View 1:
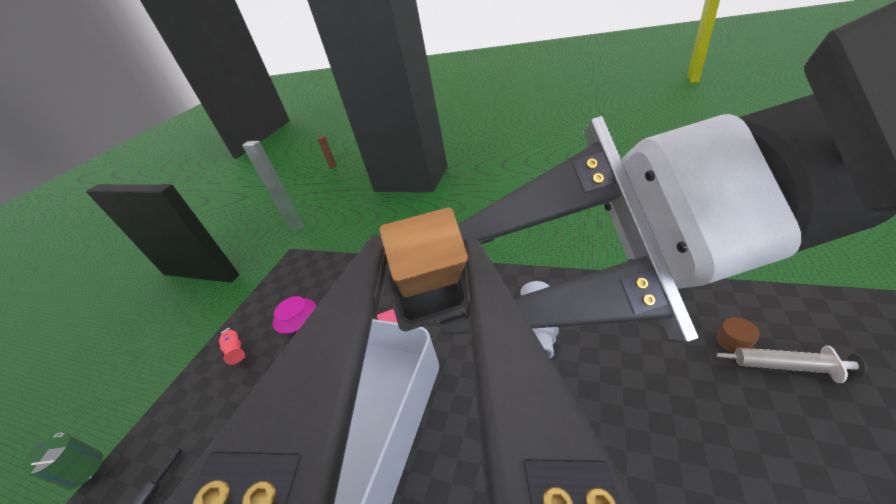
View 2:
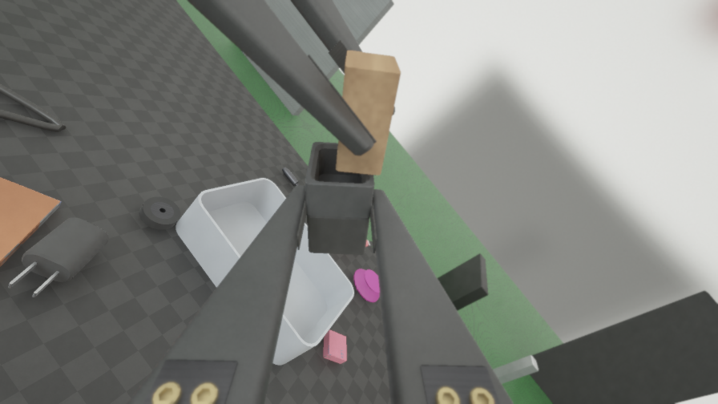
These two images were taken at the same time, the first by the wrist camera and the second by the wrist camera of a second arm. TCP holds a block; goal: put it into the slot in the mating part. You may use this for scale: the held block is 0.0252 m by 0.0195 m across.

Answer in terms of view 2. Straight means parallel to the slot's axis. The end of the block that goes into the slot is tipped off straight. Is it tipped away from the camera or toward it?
toward
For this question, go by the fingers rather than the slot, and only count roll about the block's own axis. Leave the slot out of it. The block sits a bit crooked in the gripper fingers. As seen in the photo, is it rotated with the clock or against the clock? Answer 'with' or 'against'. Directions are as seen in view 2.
against
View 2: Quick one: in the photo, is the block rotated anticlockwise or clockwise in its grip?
It's rotated anticlockwise in its grip.
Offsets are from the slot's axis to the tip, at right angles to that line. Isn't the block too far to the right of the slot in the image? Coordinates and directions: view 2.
Yes
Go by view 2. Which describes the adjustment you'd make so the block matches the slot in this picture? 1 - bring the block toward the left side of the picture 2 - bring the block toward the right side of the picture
1
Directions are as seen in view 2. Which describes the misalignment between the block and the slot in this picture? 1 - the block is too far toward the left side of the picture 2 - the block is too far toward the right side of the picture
2
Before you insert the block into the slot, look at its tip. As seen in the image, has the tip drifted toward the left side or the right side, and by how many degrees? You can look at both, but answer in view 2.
The left side, 2.5 degrees
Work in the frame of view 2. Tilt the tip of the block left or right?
Right
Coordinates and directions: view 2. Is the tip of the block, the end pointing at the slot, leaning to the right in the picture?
No
